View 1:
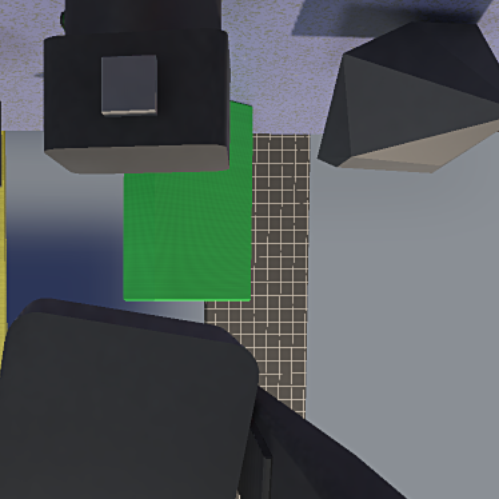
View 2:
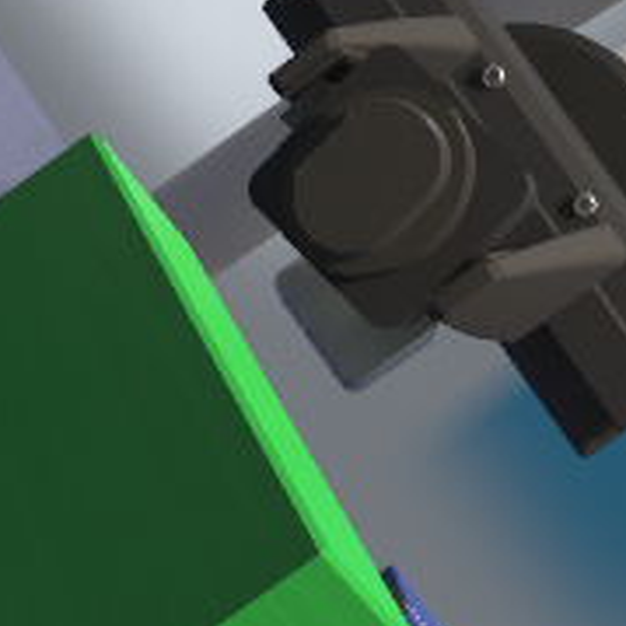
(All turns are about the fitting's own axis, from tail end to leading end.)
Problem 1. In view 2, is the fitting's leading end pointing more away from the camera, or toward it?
Toward
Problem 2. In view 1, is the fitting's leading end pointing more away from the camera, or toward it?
Away
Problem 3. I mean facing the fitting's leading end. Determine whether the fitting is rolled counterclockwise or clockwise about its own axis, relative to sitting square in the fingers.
Counterclockwise
